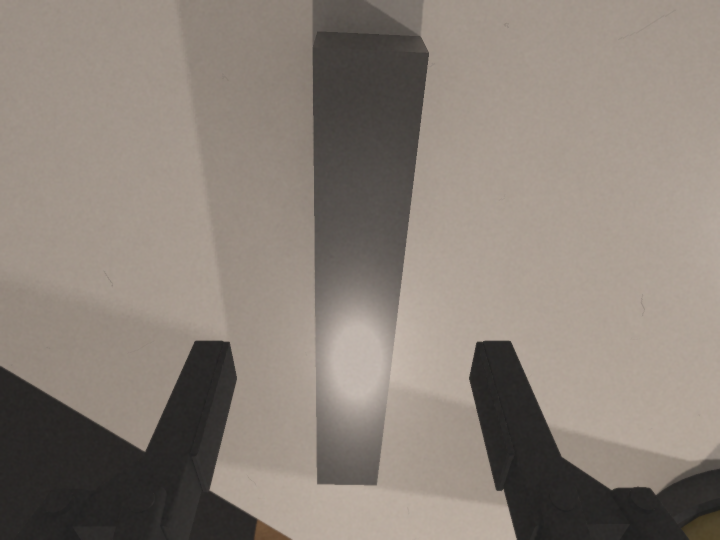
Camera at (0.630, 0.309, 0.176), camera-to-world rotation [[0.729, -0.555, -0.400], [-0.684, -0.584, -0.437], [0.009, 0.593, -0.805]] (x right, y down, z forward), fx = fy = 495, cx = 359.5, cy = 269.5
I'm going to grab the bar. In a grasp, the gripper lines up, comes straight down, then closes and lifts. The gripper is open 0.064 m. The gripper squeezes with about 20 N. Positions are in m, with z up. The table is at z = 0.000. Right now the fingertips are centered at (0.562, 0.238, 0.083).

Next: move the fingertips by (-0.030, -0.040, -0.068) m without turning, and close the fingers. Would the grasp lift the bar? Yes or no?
Yes
